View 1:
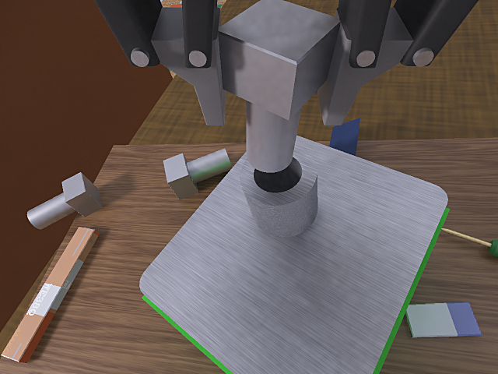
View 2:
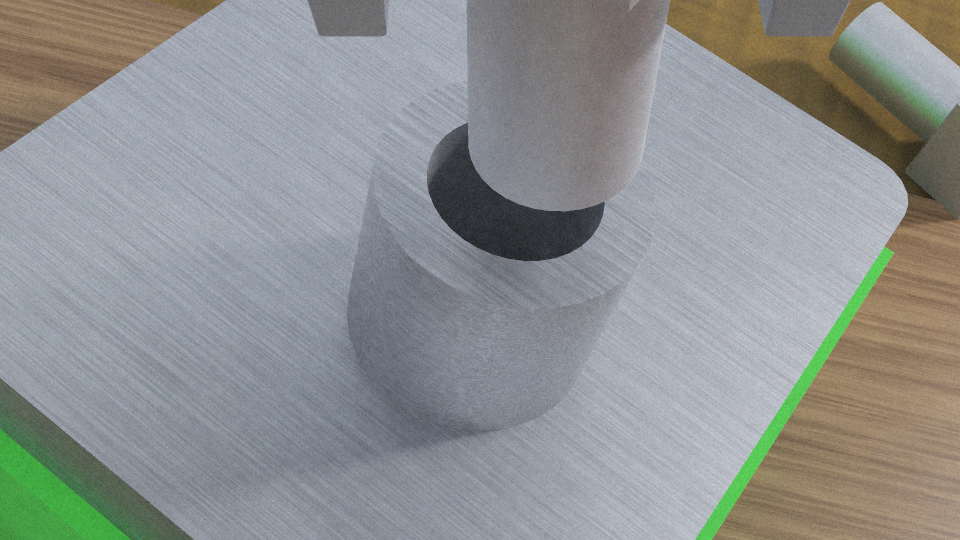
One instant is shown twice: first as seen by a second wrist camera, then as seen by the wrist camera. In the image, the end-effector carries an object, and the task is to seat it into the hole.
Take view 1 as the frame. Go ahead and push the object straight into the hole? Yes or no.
No. Tilt the object's upper end 11° left, pivoting on its tip. Move the object 1.8 mm right and 2.0 mm closer to the camera. Then push it straight in.
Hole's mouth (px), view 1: (277, 172)
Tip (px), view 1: (269, 154)
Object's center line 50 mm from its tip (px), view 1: (279, 37)
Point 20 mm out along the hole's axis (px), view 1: (271, 141)
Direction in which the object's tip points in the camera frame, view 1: [0.00, 0.57, 0.82]
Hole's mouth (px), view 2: (516, 186)
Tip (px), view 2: (555, 142)
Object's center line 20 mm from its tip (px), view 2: (566, 4)
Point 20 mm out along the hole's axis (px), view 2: (558, 67)
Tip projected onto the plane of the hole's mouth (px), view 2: (533, 200)
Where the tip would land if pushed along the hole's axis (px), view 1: (272, 169)
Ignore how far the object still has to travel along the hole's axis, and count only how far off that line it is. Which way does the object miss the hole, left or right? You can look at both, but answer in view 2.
right
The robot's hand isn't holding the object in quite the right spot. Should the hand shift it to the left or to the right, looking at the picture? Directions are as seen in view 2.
It should shift it to the left.
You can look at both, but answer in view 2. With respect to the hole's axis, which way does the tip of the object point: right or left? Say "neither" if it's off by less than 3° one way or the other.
Right
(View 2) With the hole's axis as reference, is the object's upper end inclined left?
Yes
